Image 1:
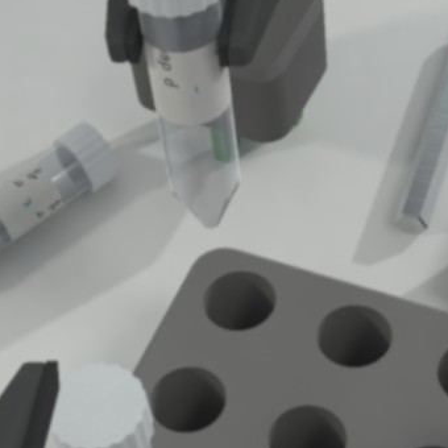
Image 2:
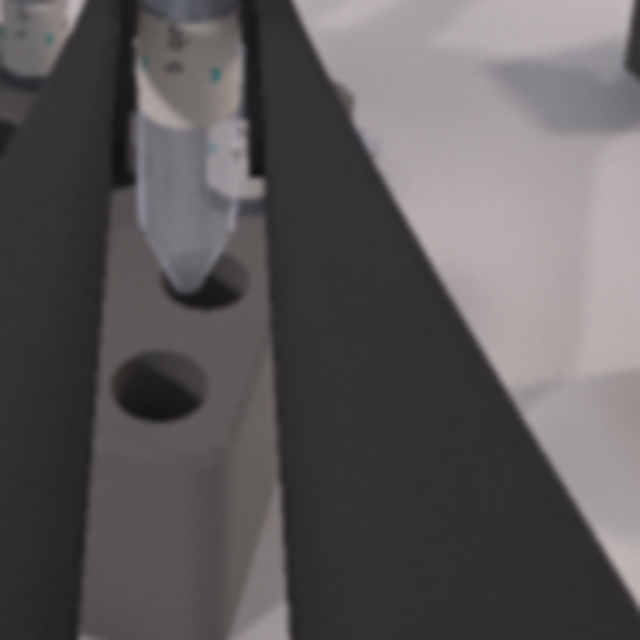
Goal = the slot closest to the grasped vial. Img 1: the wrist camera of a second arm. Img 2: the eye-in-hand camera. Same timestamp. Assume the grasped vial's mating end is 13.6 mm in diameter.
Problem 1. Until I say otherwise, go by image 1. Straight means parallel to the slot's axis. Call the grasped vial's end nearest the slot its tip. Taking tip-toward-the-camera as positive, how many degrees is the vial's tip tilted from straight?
2 degrees

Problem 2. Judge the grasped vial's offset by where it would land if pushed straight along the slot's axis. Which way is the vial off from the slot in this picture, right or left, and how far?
Left, 3.1 mm

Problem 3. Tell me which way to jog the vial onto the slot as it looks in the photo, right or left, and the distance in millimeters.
Right, 3.1 millimeters

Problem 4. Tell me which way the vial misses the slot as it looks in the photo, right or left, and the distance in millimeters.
Left, 3.1 millimeters

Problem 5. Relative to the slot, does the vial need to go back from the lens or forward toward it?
Forward toward the lens, 3.8 mm.

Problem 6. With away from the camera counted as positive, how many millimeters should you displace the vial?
-3.8 mm
